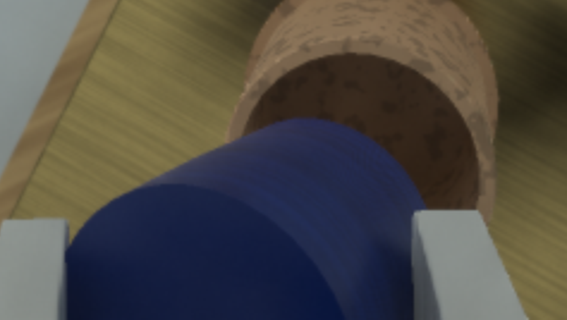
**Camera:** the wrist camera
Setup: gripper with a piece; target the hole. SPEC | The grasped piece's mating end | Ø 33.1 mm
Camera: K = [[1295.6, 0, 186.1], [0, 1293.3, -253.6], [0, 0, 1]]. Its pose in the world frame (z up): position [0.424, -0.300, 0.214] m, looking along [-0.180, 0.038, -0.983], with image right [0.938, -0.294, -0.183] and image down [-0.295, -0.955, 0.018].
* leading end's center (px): (320, 237)
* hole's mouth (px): (357, 172)
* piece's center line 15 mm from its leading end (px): (273, 282)
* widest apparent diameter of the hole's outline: 247 px
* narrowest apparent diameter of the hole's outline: 231 px
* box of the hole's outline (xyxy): [238, 53, 479, 290]
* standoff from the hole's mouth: 17.7 mm
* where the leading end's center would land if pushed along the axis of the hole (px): (330, 187)
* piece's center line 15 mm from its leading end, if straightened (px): (309, 288)
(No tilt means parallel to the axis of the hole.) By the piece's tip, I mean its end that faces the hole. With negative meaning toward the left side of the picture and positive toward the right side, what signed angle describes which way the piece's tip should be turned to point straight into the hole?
-16°
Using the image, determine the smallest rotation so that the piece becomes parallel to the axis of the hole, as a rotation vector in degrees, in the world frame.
[5, 15, 0]
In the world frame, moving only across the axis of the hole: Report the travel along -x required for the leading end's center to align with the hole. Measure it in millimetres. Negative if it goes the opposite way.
-4.2
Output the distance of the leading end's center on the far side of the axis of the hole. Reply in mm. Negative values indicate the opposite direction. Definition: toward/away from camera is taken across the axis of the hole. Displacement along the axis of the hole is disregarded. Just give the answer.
+3.0
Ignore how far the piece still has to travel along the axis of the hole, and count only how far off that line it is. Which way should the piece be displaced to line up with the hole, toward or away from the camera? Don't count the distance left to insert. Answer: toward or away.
toward
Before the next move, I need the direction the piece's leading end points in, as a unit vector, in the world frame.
[0.26, -0.09, -0.96]
